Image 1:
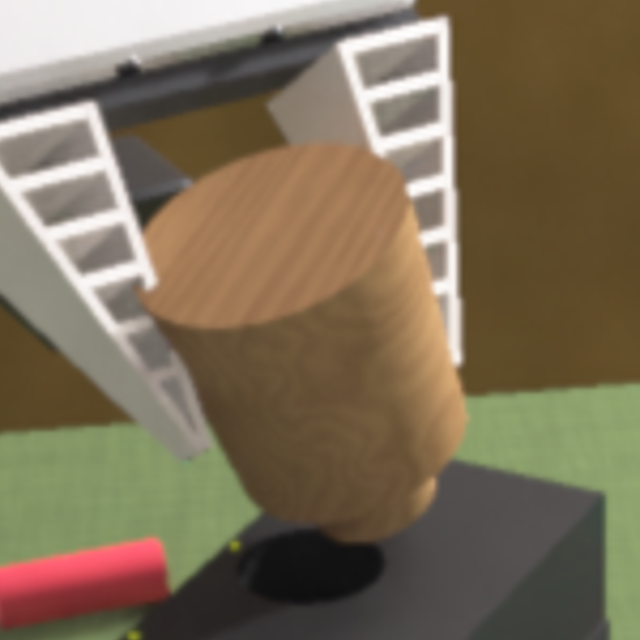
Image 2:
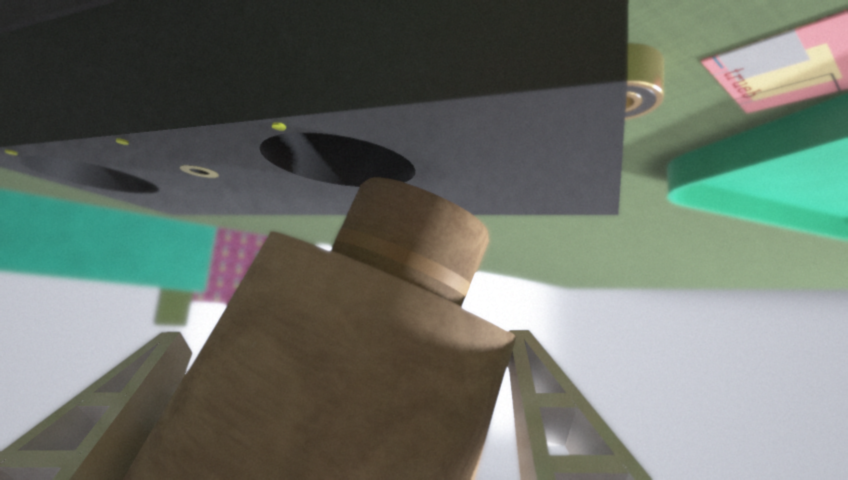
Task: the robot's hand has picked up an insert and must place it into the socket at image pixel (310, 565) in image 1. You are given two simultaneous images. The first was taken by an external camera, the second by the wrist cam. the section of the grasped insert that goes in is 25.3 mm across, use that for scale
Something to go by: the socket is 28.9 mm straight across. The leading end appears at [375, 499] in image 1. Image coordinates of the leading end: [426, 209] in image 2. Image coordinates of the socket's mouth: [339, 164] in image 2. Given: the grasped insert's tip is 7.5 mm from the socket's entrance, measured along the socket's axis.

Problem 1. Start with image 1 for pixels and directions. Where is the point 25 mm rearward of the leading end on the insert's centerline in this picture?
[336, 402]
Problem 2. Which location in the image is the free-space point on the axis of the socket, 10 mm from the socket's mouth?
[307, 520]
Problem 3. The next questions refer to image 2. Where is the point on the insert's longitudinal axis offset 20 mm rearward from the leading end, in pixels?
[382, 311]
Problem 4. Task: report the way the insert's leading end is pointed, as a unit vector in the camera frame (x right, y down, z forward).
[0.39, -0.90, 0.18]
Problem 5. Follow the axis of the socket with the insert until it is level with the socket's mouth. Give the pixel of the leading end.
[430, 170]
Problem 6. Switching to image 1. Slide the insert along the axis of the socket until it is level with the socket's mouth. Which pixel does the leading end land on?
[376, 533]
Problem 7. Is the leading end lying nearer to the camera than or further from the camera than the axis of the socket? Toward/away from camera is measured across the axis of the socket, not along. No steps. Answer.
further
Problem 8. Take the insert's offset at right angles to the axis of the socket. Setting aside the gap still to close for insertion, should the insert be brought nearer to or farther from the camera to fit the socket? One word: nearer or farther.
nearer
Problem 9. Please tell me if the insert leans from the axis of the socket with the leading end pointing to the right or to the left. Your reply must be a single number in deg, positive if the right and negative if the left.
+14
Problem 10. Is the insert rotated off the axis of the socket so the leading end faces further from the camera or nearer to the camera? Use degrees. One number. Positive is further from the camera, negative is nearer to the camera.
+10
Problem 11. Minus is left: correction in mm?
-13.2 mm
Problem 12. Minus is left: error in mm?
13.2 mm
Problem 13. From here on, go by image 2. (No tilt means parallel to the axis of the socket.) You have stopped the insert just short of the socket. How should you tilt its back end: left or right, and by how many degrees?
Right, 17°
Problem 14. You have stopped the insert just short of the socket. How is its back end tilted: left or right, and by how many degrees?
Left, 17°
